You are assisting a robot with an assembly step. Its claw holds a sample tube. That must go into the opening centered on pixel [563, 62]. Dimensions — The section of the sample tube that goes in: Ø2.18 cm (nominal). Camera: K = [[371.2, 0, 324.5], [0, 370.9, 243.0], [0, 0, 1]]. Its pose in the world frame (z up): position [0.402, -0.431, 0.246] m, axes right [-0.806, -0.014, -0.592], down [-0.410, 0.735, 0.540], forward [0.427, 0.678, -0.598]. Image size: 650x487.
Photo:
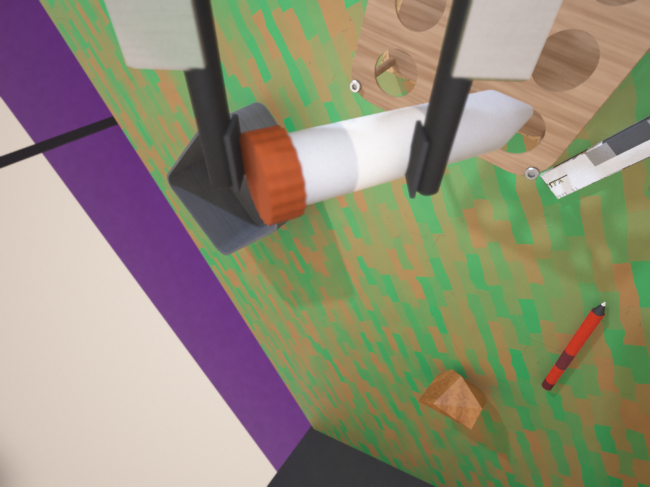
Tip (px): (526, 112)
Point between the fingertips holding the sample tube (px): (325, 183)
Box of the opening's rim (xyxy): [530, 29, 599, 92]
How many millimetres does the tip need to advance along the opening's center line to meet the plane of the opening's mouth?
Hard to tell from nearly end-on: about 16 to 37 mm. A side view would help.
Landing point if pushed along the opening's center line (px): (540, 86)
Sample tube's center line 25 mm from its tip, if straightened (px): (513, 138)
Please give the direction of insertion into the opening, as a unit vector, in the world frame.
[0.08, -0.02, -1.00]
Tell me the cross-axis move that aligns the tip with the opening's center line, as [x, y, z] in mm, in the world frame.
[-4.9, -10.8, -0.2]
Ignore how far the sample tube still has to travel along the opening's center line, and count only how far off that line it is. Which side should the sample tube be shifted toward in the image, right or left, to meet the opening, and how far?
Right, 4.1 mm
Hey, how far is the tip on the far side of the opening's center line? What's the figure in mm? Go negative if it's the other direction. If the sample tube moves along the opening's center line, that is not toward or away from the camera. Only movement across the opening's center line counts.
+11.1
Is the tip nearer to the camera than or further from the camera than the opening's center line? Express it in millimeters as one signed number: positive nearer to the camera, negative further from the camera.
-11.1
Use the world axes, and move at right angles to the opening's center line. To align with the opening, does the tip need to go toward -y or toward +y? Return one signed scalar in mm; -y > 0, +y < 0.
+10.8
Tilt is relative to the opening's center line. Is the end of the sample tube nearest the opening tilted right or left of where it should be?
right
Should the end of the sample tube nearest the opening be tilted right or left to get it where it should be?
left
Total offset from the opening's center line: 11.8 mm
